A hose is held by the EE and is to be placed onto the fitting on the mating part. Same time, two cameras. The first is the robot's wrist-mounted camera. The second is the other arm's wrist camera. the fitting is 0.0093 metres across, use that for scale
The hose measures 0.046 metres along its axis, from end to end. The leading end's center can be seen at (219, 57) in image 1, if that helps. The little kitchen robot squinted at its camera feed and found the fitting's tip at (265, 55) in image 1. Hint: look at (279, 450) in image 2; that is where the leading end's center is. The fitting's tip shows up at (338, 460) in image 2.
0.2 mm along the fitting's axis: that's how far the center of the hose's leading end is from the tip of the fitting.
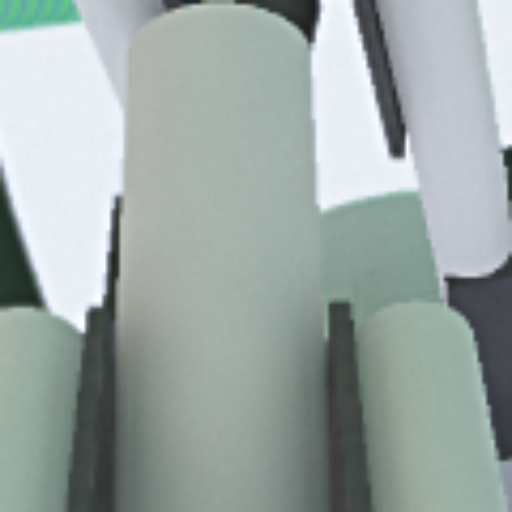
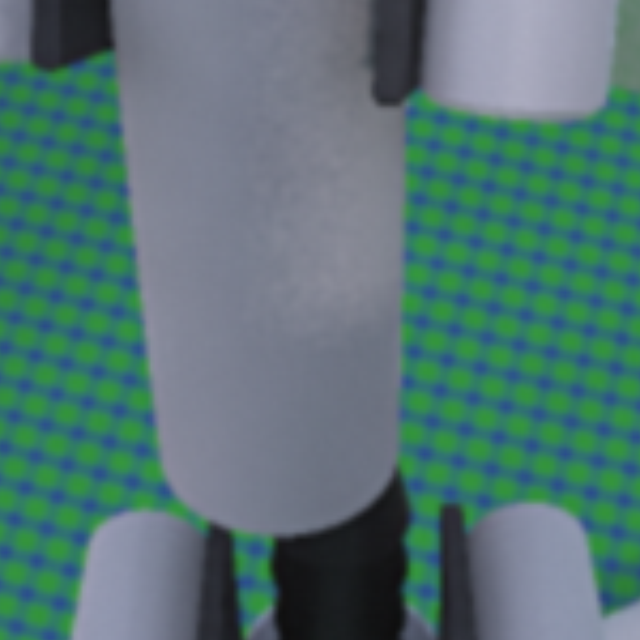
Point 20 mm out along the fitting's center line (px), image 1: (271, 277)
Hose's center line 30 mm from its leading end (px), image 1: (221, 407)
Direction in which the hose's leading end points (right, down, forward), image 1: [-0.03, -0.80, 0.60]
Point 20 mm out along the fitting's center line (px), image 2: (334, 193)
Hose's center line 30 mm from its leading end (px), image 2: (260, 17)
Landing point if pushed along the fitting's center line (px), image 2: (279, 452)
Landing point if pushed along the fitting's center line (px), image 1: (219, 56)

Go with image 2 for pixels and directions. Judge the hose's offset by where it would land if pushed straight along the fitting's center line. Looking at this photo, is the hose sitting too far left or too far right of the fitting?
It's sitting too far left.

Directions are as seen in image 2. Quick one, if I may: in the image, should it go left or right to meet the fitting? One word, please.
right

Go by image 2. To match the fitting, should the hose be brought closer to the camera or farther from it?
Closer

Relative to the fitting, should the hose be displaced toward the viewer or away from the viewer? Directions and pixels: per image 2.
Toward the viewer
